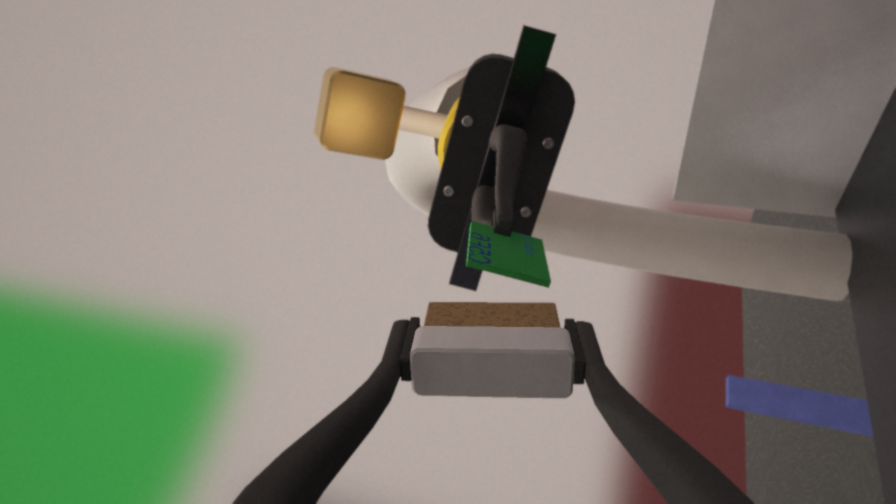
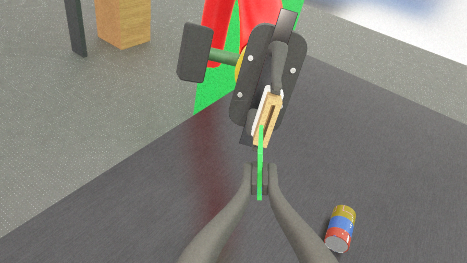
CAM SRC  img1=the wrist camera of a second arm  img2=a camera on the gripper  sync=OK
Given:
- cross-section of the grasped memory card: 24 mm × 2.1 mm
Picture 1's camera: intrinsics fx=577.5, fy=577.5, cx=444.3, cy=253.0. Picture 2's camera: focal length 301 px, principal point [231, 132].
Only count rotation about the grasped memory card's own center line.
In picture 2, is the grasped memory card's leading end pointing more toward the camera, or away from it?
Away
